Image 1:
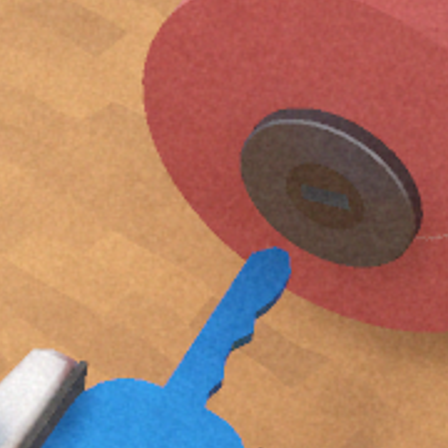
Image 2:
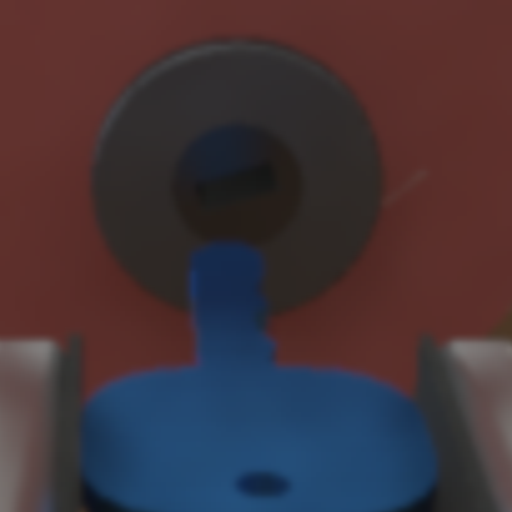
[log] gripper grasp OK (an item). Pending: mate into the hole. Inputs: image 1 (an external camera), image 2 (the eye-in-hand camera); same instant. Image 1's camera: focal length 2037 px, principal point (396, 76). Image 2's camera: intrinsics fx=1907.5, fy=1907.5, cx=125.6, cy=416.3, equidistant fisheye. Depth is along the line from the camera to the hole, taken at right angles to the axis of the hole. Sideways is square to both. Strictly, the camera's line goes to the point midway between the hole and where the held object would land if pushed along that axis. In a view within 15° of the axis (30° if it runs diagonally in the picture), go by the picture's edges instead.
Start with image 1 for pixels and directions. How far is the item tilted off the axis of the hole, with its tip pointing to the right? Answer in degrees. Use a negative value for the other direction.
-1
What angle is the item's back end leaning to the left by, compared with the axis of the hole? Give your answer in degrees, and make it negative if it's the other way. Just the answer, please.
-1
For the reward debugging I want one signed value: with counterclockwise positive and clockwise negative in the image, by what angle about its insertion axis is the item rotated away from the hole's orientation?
-18°
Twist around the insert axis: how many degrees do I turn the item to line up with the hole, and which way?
18°, counterclockwise
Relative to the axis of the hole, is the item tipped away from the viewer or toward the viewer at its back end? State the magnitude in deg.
1° toward
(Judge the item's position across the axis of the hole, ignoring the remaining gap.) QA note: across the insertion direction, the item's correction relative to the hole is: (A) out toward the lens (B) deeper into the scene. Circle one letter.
A
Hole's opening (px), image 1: (325, 196)
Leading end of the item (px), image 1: (281, 254)
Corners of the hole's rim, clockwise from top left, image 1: (300, 183), (347, 194), (349, 210), (303, 198)
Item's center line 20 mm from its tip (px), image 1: (219, 351)
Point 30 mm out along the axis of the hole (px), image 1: (230, 336)
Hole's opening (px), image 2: (237, 186)
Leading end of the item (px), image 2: (227, 254)
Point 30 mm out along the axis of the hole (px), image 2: (248, 299)
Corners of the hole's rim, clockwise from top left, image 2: (194, 184), (270, 161), (280, 189), (204, 212)
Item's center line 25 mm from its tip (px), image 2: (241, 358)
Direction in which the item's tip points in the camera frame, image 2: [0.00, -0.42, 0.91]
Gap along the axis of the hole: 11 mm
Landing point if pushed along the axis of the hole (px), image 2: (224, 215)
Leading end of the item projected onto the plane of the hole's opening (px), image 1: (314, 205)
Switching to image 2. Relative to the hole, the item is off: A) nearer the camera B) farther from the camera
B
